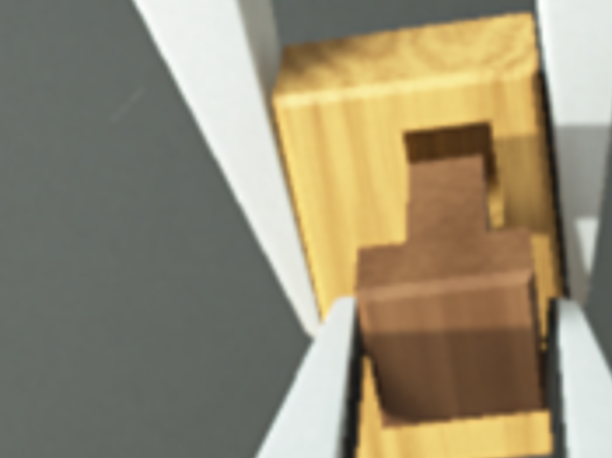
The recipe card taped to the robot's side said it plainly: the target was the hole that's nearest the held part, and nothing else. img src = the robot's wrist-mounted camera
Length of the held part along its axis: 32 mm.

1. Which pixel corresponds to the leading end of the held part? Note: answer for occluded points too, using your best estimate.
(451,204)
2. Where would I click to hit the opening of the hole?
(455,180)
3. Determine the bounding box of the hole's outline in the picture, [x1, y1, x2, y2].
[403, 121, 505, 236]
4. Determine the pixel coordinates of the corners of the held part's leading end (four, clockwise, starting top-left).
(413,166), (476,158), (488,242), (427,249)
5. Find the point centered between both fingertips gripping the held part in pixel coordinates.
(456,316)
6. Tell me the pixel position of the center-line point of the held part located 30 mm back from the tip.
(455,347)
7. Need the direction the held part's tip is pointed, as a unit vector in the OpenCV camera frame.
[0.01, -0.58, 0.81]
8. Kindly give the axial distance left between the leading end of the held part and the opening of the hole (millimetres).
5.0 mm
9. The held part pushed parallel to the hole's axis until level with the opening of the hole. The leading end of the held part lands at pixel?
(451,184)
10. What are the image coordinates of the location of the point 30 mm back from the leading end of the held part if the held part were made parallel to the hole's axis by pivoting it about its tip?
(454,347)
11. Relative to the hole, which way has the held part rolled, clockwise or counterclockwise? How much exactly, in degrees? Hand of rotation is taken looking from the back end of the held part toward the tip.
0 degrees
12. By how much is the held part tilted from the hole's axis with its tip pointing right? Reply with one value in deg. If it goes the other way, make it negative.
0
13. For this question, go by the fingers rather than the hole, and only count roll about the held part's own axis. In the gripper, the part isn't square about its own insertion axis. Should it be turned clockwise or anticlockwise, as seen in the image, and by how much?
clockwise, 8°
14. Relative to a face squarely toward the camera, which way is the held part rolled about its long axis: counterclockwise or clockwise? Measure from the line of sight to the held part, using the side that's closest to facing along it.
Counterclockwise
